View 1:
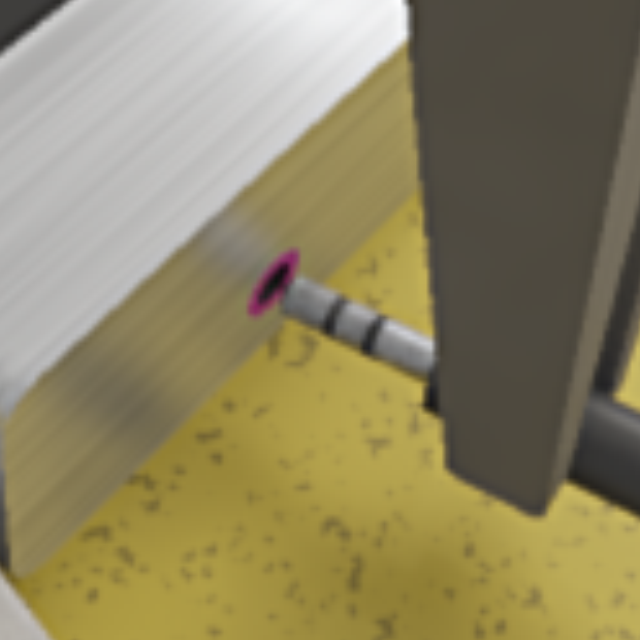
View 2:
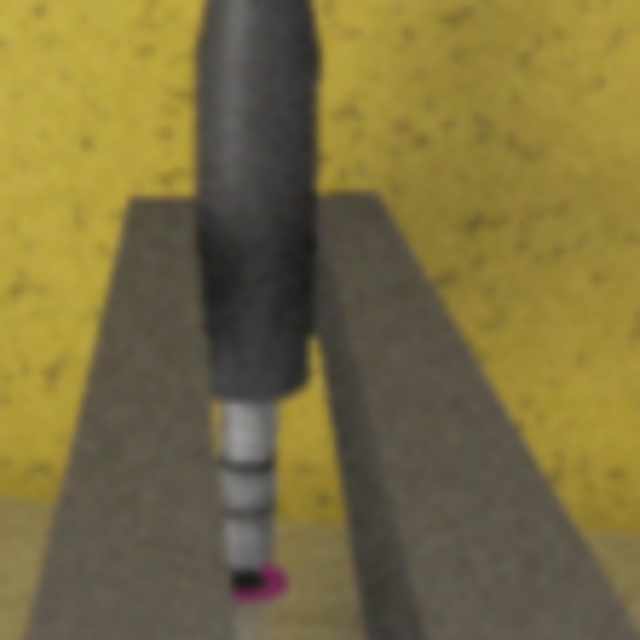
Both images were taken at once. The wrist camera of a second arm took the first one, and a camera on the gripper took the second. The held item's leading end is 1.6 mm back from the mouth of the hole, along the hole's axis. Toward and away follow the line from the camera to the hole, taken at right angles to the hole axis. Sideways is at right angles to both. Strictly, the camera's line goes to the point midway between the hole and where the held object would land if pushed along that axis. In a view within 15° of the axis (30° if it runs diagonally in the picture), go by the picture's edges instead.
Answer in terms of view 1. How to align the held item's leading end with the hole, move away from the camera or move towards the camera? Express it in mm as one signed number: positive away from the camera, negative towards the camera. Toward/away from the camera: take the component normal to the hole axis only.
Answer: +0.5

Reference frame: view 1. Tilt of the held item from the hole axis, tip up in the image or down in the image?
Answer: Down

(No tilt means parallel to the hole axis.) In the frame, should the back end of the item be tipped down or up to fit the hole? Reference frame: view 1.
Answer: down
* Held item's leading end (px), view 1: (287, 293)
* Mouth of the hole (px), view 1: (273, 282)
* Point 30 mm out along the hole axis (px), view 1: (590, 511)
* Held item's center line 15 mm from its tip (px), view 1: (455, 374)
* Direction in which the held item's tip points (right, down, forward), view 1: [-0.83, -0.34, 0.44]
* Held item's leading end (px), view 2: (244, 559)
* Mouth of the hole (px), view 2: (236, 577)
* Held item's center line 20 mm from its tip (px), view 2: (252, 289)
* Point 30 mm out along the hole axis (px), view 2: (308, 143)
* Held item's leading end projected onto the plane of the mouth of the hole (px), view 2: (241, 580)
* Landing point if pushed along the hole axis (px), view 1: (272, 282)

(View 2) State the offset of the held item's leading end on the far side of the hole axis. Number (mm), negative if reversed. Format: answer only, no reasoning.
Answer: -0.3

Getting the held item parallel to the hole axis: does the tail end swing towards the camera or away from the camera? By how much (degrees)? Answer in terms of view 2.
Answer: 7 degrees away

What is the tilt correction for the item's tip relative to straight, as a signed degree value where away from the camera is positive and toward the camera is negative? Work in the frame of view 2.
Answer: -7°

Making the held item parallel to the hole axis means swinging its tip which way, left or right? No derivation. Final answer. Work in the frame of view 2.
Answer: Left

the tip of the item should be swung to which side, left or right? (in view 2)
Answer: left
